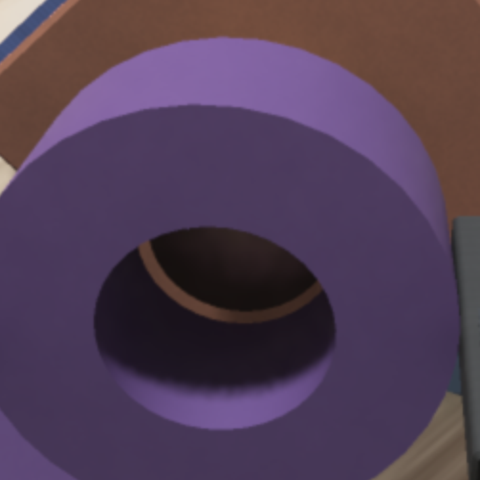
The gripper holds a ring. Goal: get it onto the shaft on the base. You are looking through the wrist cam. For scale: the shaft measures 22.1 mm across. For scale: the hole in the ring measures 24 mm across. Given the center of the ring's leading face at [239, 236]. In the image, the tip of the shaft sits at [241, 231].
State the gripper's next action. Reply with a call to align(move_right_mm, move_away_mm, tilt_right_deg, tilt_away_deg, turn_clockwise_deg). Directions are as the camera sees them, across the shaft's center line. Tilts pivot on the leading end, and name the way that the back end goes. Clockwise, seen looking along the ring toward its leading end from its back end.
align(0.1, 0.4, 0, -1, 0)
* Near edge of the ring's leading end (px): [287, 44]
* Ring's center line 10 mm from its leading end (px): [228, 280]
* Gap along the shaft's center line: 1.9 mm
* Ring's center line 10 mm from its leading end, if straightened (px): [228, 280]
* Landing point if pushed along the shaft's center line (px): [241, 229]
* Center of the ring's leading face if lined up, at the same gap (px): [239, 239]
